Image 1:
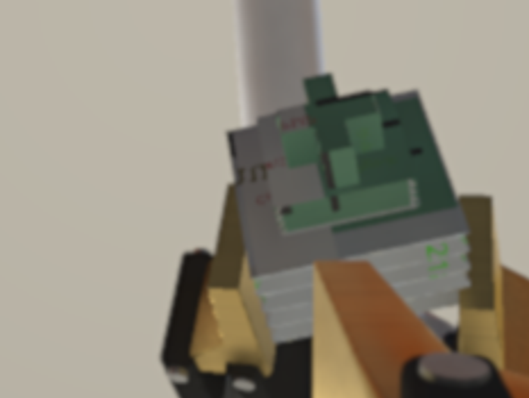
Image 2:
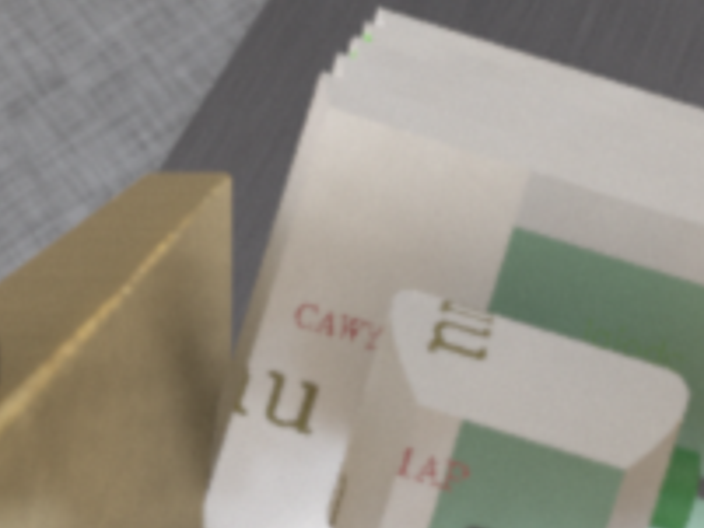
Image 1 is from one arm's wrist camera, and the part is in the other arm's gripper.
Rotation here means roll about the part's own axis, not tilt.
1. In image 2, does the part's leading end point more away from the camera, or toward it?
away
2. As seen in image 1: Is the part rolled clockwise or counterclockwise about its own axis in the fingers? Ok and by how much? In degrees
counterclockwise, 17°
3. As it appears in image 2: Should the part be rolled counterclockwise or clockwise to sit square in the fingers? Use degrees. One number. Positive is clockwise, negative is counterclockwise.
-17
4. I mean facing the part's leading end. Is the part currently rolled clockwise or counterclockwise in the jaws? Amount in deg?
counterclockwise, 17°
